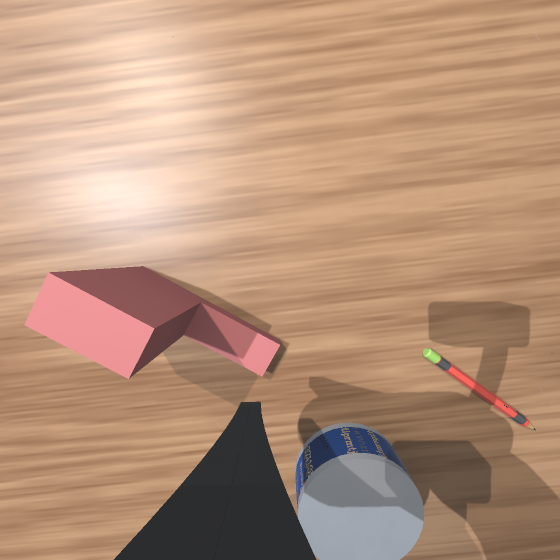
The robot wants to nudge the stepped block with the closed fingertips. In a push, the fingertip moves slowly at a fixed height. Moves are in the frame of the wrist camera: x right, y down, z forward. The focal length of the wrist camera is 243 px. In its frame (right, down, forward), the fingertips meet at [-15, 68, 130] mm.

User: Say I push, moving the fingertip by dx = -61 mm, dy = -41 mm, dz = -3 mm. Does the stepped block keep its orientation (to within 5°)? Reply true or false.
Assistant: true
